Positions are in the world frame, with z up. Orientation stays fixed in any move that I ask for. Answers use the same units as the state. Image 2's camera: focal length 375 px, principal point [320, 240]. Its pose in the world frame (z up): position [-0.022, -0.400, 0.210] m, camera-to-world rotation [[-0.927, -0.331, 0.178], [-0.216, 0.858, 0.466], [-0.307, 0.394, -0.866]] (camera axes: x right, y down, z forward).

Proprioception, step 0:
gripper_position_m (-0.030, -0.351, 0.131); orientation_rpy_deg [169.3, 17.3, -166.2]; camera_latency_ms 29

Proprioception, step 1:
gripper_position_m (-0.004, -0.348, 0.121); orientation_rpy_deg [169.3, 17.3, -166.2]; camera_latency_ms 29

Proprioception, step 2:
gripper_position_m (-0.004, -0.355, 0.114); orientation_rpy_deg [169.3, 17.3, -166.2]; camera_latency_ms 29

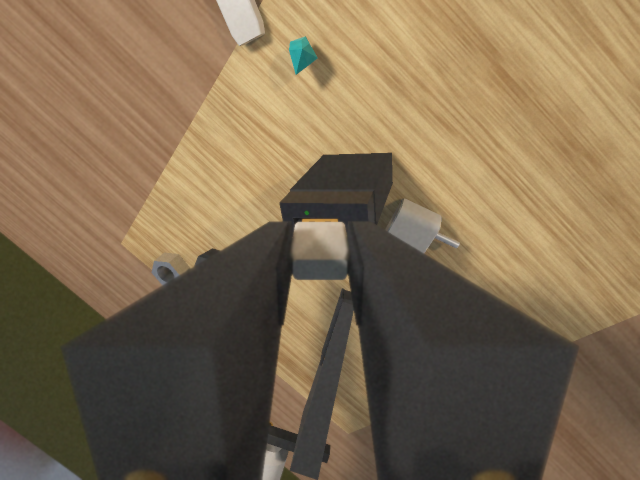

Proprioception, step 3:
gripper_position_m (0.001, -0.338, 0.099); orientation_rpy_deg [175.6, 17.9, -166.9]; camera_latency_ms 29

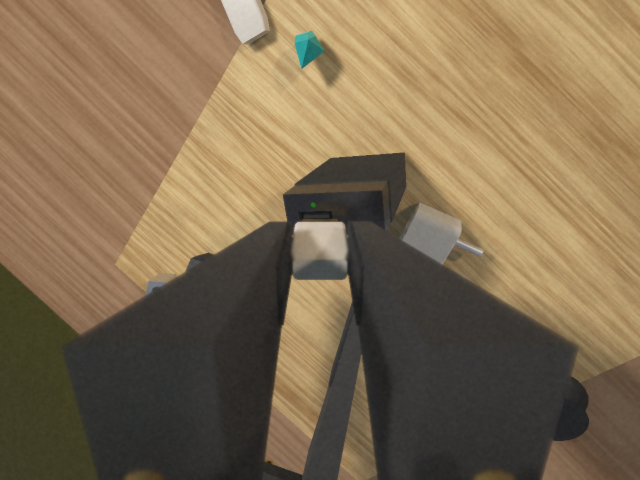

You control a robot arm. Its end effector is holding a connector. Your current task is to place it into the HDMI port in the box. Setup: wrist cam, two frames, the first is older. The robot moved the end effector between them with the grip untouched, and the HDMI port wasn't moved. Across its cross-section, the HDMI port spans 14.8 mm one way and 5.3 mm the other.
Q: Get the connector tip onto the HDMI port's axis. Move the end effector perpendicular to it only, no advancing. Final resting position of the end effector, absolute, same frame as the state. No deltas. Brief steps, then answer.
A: Now at (0.001, -0.338, 0.099)
Move by (0.003, 0.000, 0.000)
x: 0.001 + 0.003 = 0.004
y: -0.338 + 0.000 = -0.338
z: 0.099 + 0.000 = 0.099
=> (0.004, -0.338, 0.099)
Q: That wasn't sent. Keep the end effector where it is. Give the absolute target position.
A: (0.001, -0.338, 0.099)
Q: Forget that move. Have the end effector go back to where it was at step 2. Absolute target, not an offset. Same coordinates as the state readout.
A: (-0.004, -0.355, 0.114)
